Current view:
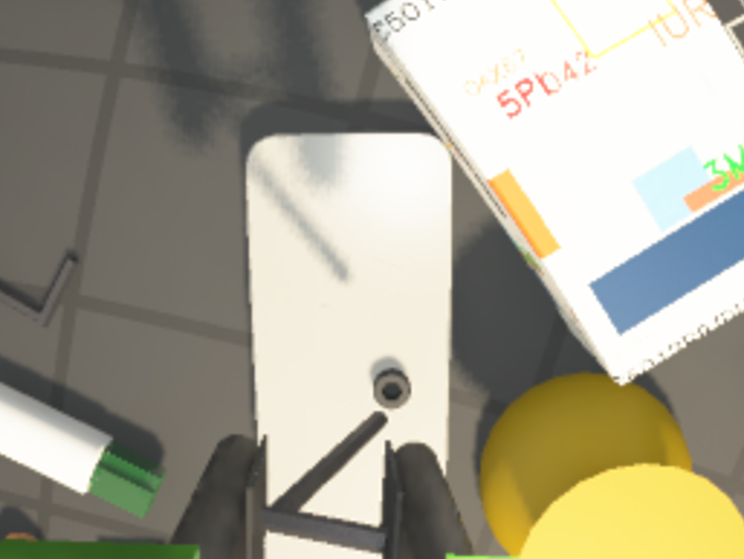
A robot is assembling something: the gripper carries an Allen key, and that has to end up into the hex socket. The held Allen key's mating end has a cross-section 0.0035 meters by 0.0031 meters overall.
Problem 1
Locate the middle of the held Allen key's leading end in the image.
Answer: [379, 419]

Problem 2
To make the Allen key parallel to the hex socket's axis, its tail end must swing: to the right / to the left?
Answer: Right

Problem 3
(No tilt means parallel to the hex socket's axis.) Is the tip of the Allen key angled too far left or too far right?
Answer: Too far right

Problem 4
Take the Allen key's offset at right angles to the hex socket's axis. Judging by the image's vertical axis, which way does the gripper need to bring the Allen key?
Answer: Down

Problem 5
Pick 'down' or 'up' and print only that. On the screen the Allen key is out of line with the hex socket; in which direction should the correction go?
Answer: down

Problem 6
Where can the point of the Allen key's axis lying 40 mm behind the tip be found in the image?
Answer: [289, 503]

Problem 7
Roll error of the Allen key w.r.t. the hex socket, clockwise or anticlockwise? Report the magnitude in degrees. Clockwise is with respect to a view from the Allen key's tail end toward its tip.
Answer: Can't tell exactly from this view: somewhere between 8.0° clockwise and 34.0° anticlockwise. A closer look or another angle would help.

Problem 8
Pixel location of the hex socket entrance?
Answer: [391, 391]

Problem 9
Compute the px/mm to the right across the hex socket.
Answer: 4.8

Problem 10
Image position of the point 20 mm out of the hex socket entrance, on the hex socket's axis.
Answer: [389, 419]

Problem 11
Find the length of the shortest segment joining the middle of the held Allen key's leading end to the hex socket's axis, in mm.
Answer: 3 mm
